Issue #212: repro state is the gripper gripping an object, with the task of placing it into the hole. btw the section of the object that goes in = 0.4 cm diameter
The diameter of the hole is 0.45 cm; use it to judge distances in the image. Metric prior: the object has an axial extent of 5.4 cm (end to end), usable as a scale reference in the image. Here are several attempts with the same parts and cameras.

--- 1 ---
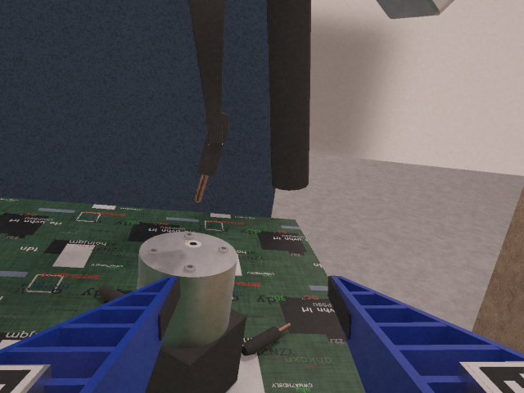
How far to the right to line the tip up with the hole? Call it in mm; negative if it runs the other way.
0
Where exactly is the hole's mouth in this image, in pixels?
(193, 243)
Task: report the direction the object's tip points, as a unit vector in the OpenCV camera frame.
[-0.31, 0.92, 0.24]
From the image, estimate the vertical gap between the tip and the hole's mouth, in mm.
28 mm

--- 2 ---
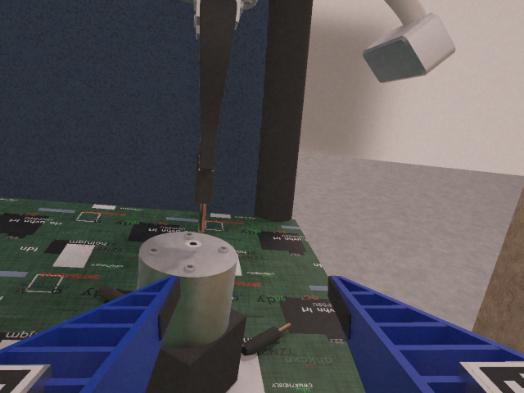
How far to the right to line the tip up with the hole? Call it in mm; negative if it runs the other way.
-4
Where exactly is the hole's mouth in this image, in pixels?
(193, 243)
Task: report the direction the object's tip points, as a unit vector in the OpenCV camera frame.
[-0.09, 0.98, 0.17]
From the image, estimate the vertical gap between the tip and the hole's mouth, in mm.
11 mm

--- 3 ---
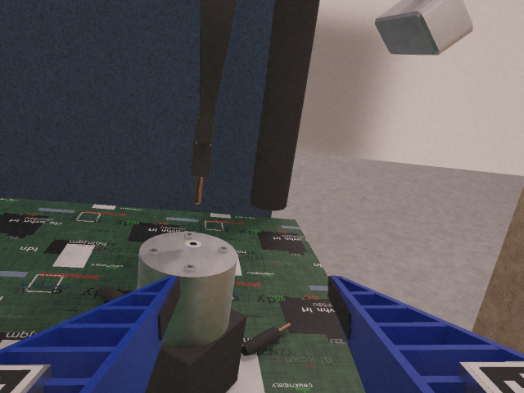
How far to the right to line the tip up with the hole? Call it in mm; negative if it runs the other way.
0
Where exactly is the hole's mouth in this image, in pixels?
(193, 243)
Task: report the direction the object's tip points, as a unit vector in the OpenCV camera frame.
[-0.14, 0.94, 0.31]
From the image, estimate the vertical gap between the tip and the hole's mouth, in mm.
26 mm

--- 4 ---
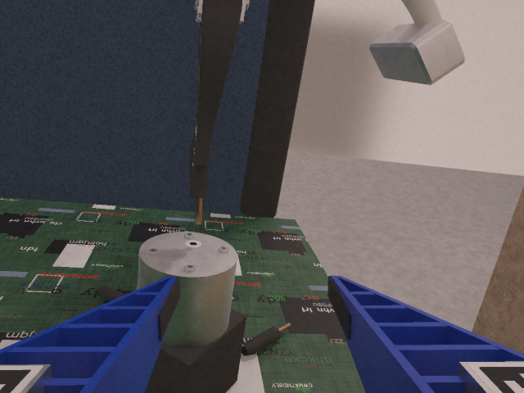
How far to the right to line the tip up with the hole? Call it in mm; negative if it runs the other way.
-2
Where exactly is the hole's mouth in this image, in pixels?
(193, 243)
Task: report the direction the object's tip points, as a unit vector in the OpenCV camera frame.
[-0.06, 0.94, 0.32]
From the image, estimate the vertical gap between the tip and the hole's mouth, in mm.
14 mm

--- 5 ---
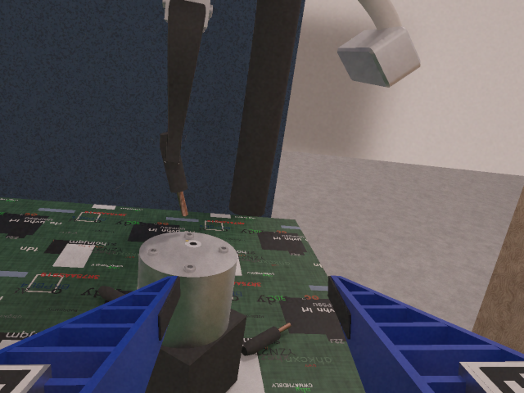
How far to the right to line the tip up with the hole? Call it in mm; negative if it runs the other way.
7
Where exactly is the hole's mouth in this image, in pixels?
(193, 243)
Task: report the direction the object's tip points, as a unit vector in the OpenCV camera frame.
[0.14, 0.92, 0.37]
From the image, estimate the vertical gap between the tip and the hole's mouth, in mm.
12 mm

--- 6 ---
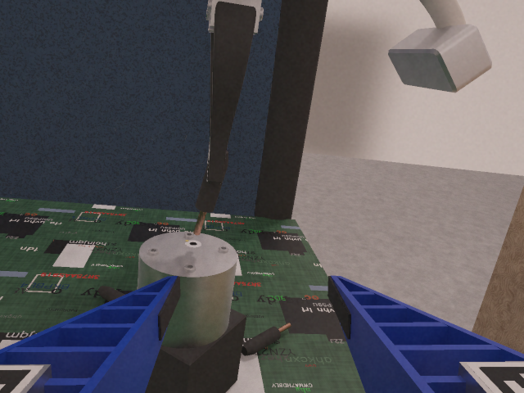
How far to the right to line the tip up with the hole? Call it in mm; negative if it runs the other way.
-1
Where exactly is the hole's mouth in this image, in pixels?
(193, 243)
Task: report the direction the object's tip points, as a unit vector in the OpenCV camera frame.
[-0.32, 0.87, 0.38]
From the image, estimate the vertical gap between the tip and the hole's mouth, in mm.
10 mm

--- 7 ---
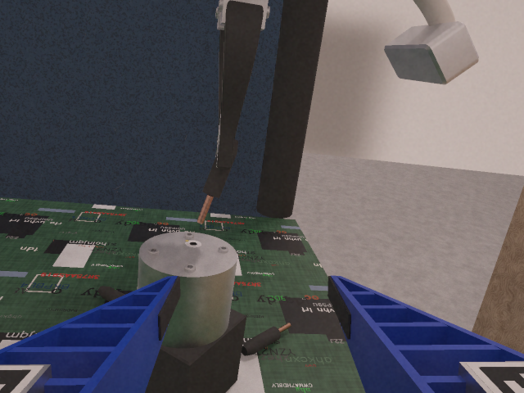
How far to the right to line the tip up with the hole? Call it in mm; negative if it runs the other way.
-3
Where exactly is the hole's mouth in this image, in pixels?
(193, 243)
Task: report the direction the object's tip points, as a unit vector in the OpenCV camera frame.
[-0.37, 0.93, 0.03]
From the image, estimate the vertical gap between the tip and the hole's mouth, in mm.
15 mm

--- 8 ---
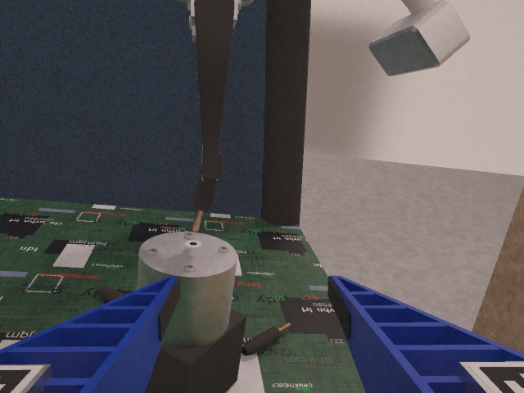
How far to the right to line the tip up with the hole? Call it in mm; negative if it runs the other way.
0
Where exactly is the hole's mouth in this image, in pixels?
(193, 243)
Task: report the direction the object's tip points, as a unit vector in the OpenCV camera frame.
[-0.28, 0.82, 0.50]
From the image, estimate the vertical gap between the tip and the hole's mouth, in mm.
11 mm
